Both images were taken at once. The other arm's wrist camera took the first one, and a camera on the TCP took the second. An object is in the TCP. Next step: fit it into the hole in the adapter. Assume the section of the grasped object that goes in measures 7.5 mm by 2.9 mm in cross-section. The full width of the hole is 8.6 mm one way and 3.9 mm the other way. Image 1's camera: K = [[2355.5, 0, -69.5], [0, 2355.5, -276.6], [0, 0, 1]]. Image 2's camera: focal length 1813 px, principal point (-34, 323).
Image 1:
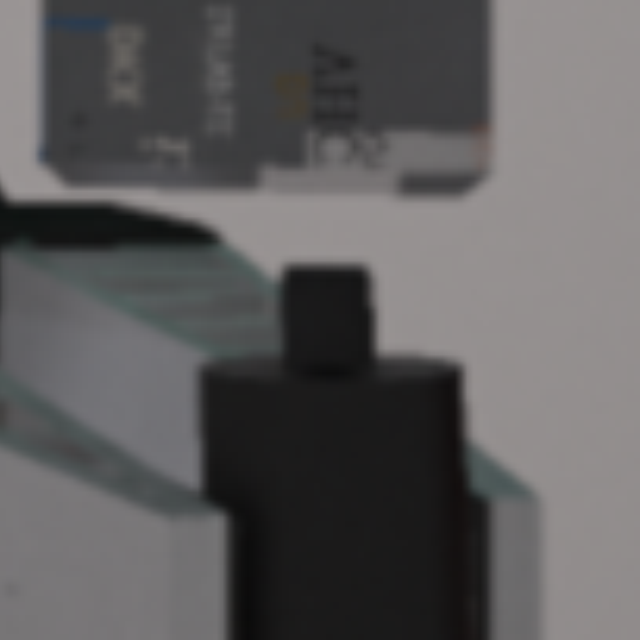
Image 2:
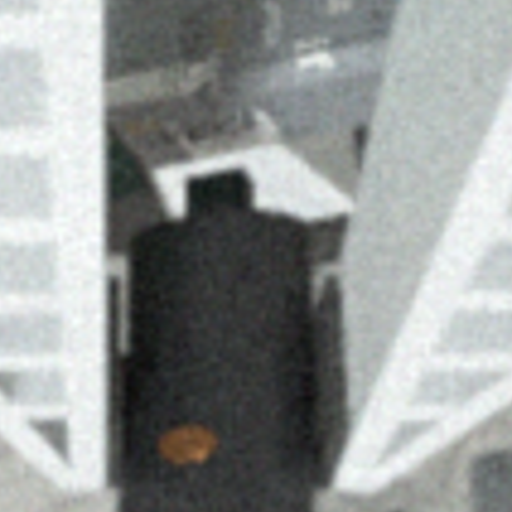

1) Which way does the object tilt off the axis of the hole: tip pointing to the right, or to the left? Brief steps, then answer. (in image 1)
Tip at (325, 264)
20 mm back along its center line: (335, 518)
If it were straight, that would be at (324, 517)
The difference has a component of 11.0 px to the right
At about 12.64 px/mm, that's 11.0 / 12.64 = 0.9 mm
Its tail end leans asin(0.9 / 20) = 3° that way, so its tip points to the left
=> left
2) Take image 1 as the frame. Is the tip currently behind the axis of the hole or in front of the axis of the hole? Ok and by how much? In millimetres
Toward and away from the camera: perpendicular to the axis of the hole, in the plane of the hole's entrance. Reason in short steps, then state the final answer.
Image 1: tip at (325, 264), hole at (325, 187)
Image 2: tip at (219, 174), hole at (218, 126)
Let g be the gap along the axis, d the offset away from image 1's camera, and s the offset to the right in image 1
s ≈ 0.0 mm
In image 1 it looks 6.1 mm out along the axis: 1.0 g - 0.08 d = 6.1
In image 2 it looks 0.0 mm across the axis (right is positive): -0.41 d - 0.91 s = 0.0
Solving: g = 6.1 mm, d = 0.0 mm
=> 0.0 mm
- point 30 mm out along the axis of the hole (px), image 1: (324, 567)
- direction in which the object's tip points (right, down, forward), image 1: [-0.02, -0.99, 0.12]
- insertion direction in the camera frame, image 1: [0.02, -0.99, 0.11]
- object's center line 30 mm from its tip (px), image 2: (216, 429)
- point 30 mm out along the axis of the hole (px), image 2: (226, 373)
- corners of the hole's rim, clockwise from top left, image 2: (176, 126), (248, 110), (260, 126), (188, 142)
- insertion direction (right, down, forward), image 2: [0.03, -0.91, 0.41]
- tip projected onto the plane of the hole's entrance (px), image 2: (218, 126)
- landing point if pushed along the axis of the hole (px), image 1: (325, 187)
